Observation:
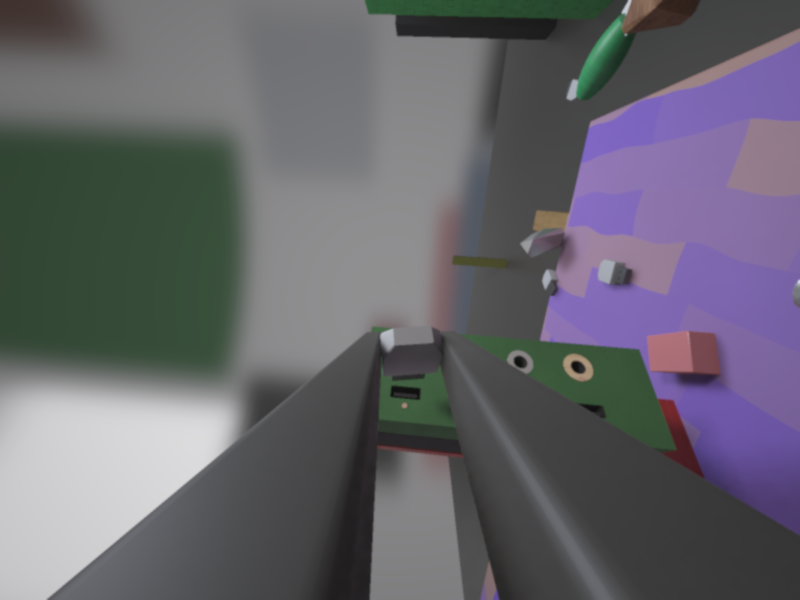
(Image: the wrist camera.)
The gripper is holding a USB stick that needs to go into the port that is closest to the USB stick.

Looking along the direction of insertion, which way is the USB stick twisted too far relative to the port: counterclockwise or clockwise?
counterclockwise
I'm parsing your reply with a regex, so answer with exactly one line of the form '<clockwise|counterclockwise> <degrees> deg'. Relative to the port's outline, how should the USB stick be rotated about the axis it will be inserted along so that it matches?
clockwise 10 deg
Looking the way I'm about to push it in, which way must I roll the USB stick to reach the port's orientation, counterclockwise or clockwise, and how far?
Clockwise, 10°.
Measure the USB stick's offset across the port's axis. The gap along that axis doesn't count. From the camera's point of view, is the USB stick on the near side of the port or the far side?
The far side.
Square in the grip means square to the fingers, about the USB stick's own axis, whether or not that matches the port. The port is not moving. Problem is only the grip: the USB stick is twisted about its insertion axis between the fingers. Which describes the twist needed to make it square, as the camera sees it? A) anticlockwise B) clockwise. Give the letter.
B
